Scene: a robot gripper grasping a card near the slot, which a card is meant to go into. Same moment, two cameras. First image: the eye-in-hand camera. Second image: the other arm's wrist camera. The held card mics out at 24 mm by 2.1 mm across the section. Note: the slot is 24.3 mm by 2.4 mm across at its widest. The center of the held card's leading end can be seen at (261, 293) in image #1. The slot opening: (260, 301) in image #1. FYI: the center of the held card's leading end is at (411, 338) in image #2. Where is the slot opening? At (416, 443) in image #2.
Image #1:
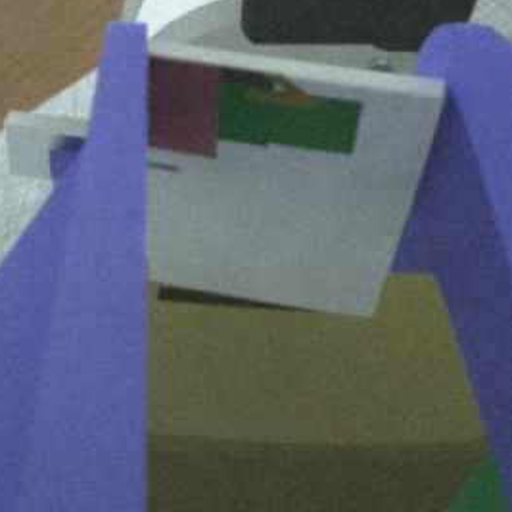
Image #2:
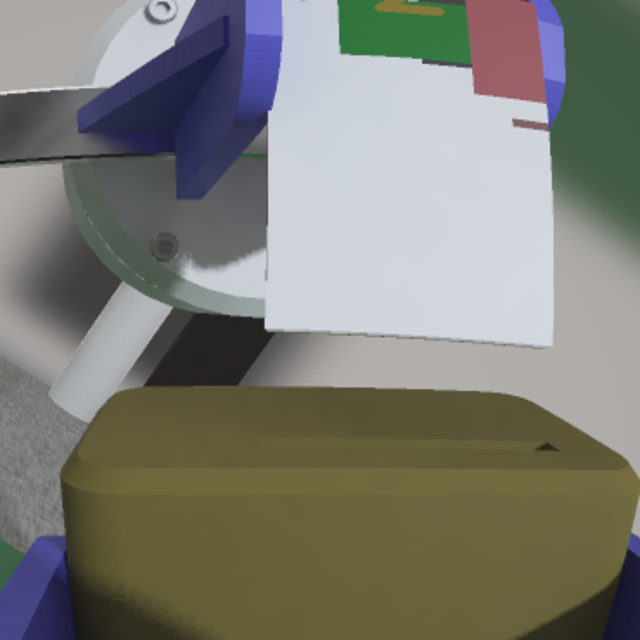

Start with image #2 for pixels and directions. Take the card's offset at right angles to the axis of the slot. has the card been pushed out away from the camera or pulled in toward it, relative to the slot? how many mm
pushed out away from the camera, 5.5 mm
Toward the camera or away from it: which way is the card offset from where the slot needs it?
Away
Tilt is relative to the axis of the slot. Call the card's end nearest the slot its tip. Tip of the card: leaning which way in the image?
Right
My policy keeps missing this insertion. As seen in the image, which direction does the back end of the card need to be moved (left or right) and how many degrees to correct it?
Right, 2 degrees
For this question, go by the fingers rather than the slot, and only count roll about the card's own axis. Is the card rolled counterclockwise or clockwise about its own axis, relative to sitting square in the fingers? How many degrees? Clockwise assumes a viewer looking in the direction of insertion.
clockwise, 16°
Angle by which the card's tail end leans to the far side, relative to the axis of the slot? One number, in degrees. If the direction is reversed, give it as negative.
10
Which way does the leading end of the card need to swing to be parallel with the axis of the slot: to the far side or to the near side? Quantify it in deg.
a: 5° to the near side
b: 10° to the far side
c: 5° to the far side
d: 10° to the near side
b
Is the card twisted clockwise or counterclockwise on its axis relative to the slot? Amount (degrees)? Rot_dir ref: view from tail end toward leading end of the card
clockwise, 8°
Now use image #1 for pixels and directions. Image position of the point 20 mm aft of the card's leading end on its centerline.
(279, 171)
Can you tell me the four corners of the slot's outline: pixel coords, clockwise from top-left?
(159, 285), (361, 298), (362, 313), (157, 300)
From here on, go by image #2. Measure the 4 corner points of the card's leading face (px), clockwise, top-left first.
(264, 330), (552, 348), (544, 349), (266, 332)
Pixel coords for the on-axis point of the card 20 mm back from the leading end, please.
(409, 108)
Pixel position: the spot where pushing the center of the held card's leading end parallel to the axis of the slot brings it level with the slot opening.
(405, 424)
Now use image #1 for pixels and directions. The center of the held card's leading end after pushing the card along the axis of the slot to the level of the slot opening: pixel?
(253, 336)
